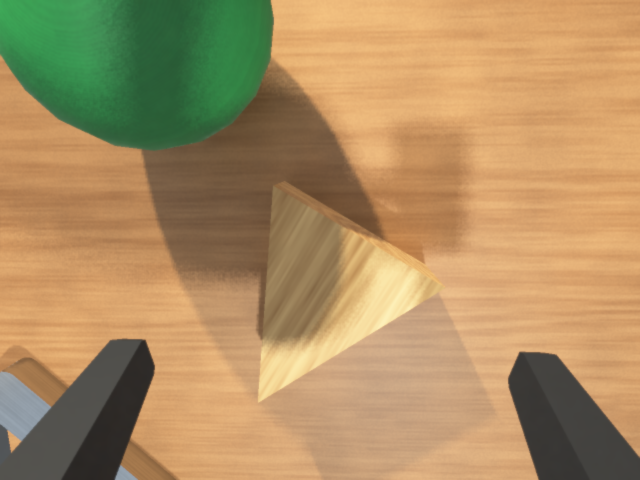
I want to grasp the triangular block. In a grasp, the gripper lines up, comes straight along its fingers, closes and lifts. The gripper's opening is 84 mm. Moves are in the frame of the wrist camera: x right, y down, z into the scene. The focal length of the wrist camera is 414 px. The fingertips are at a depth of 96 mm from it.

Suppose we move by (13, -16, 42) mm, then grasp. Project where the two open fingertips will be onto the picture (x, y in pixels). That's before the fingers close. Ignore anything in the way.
(240, 270) and (494, 277)

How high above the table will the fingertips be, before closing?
18 mm

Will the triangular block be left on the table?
No
